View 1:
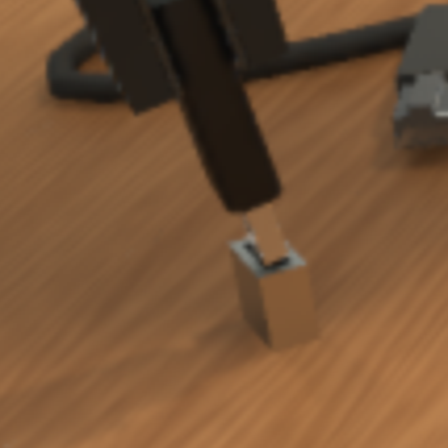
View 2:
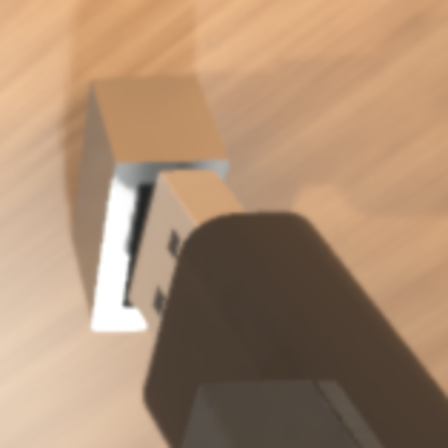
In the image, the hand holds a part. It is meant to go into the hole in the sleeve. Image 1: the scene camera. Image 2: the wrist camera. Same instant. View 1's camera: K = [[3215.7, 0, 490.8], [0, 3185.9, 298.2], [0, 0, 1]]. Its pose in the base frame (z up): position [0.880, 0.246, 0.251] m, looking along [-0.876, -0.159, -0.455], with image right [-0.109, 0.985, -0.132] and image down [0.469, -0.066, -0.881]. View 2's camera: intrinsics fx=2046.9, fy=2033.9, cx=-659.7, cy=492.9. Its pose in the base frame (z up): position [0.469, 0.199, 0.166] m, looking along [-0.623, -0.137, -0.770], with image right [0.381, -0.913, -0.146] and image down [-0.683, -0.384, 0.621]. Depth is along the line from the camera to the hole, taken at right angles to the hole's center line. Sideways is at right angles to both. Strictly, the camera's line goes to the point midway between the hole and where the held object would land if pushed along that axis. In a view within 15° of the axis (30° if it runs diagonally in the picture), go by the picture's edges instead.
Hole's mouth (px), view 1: (267, 253)
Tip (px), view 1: (269, 246)
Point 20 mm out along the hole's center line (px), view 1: (247, 148)
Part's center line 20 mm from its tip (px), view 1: (230, 147)
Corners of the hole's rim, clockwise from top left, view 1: (242, 244), (268, 236), (292, 262), (265, 271)
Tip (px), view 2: (170, 234)
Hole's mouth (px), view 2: (158, 247)
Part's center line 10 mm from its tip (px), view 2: (214, 301)
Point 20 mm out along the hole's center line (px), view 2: (202, 388)
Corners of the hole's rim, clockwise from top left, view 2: (137, 182), (200, 181), (179, 309), (119, 310)
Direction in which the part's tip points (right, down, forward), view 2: [-0.02, -0.61, 0.79]
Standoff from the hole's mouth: 3 mm
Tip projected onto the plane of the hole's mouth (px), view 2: (165, 218)
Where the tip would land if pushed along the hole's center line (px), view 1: (271, 259)

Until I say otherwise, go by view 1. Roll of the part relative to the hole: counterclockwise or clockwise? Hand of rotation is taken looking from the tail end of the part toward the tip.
Clockwise

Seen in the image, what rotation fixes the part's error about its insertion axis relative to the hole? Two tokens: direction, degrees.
anticlockwise 5

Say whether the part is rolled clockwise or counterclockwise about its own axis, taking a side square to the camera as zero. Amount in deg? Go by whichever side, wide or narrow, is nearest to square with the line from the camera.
Hard to tell from this view: probably between 1° counterclockwise and 29° counterclockwise. A closer look or another angle would help.

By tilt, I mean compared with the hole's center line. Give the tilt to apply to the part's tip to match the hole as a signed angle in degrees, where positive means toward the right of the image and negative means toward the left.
-9°

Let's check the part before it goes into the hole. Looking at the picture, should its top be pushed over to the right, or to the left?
Right

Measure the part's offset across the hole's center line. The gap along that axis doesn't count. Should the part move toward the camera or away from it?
away

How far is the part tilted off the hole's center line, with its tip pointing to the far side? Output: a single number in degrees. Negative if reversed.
+2

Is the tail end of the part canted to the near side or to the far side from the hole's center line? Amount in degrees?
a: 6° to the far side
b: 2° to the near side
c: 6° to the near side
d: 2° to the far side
b
